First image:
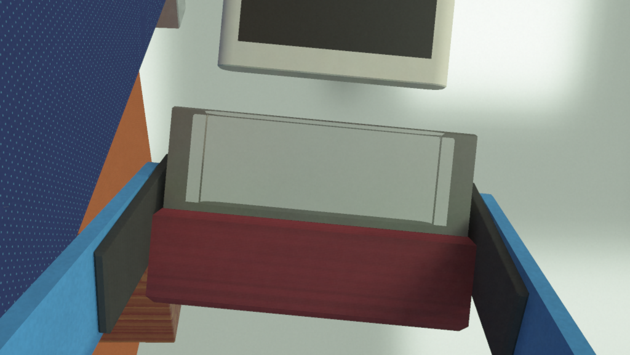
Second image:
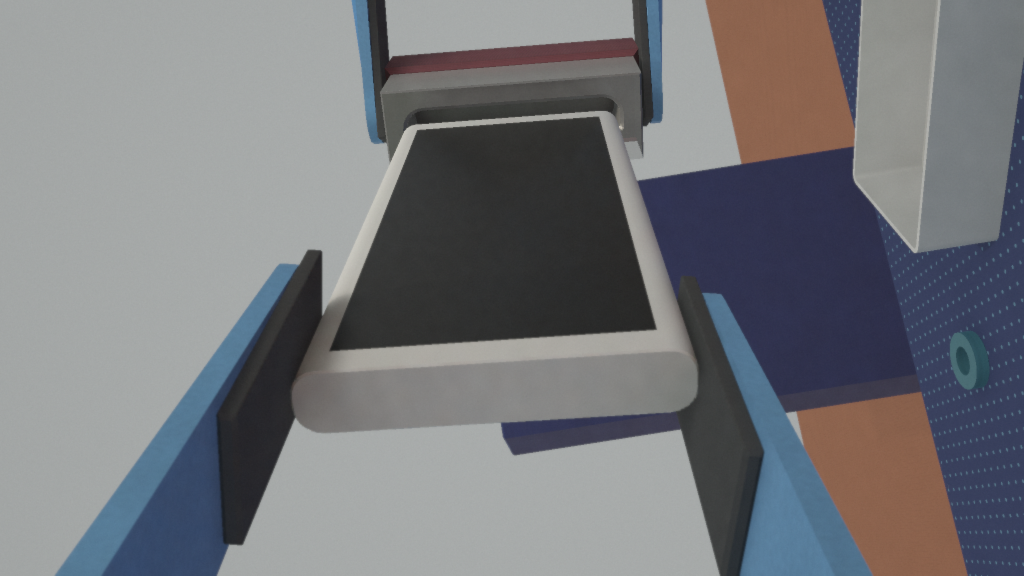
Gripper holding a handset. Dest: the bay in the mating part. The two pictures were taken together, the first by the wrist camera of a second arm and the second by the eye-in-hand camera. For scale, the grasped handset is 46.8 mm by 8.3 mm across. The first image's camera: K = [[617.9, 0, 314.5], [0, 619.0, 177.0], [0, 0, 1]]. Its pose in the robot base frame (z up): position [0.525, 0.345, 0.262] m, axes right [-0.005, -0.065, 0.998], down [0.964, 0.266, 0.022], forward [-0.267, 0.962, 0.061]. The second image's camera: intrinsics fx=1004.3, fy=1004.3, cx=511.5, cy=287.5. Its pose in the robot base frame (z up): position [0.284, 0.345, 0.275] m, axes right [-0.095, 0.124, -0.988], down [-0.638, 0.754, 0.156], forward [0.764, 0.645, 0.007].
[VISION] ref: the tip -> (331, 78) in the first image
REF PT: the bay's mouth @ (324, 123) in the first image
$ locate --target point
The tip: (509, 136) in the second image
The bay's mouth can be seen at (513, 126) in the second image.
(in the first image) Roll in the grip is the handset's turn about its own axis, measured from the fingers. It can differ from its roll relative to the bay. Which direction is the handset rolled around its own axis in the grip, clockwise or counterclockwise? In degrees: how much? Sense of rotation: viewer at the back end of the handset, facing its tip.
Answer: counterclockwise, 8.6 deg

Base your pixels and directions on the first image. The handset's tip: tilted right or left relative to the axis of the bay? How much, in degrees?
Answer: 0.0 deg

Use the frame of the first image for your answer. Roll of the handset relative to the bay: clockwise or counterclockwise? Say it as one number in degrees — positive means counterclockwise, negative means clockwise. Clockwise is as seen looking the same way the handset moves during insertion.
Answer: 0.0

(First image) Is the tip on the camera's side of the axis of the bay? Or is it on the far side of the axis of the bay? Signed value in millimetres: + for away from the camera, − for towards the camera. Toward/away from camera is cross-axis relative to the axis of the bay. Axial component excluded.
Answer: 0

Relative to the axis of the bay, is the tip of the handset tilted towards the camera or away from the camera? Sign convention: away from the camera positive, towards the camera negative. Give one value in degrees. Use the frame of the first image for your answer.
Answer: 0.0
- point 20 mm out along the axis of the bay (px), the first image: (333, 25)
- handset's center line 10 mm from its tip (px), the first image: (336, 29)
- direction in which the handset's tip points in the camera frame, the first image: [-0.09, 1.00, 0.02]
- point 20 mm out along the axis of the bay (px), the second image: (511, 150)
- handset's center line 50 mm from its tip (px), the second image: (505, 211)
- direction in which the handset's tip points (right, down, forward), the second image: [0.01, -0.40, 0.92]
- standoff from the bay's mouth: 9 mm
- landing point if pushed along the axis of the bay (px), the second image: (510, 125)
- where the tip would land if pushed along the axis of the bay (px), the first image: (327, 123)

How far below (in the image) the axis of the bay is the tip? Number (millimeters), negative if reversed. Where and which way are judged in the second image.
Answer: 0

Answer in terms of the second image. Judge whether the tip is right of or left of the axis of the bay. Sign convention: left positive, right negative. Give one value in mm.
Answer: +1
